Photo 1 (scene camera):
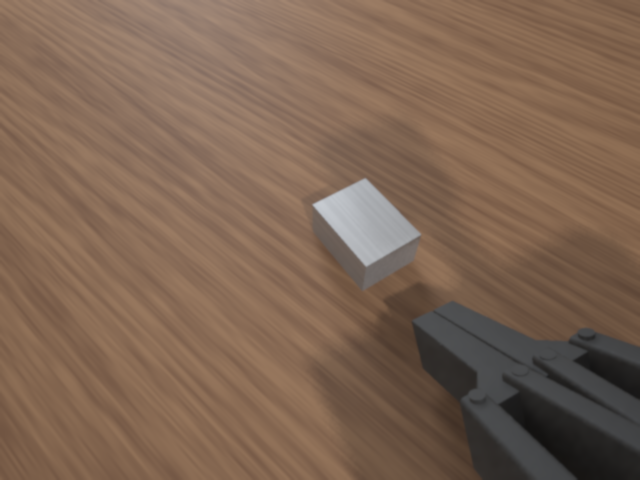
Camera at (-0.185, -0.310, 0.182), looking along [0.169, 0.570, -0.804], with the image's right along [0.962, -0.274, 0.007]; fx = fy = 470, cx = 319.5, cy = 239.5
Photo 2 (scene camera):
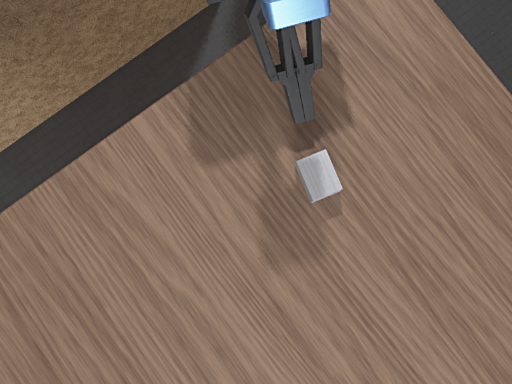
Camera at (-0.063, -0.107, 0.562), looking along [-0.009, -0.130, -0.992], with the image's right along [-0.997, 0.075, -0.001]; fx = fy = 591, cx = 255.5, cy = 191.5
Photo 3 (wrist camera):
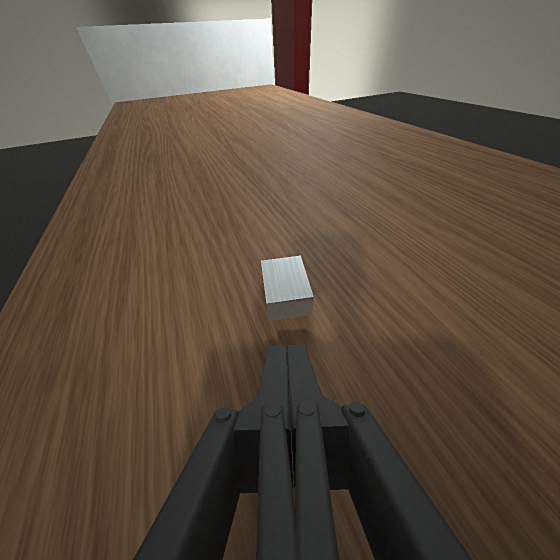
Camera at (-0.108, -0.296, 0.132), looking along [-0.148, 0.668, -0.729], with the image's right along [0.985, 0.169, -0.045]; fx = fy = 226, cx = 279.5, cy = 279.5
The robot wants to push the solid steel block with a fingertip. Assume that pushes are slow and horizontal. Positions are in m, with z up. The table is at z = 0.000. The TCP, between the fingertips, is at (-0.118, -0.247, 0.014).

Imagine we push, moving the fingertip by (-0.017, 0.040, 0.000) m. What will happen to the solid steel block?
It slides, and turns clockwise by about 10° (seen from above).

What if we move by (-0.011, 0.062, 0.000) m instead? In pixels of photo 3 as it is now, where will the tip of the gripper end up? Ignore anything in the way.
(284, 278)

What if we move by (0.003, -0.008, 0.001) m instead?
(290, 381)
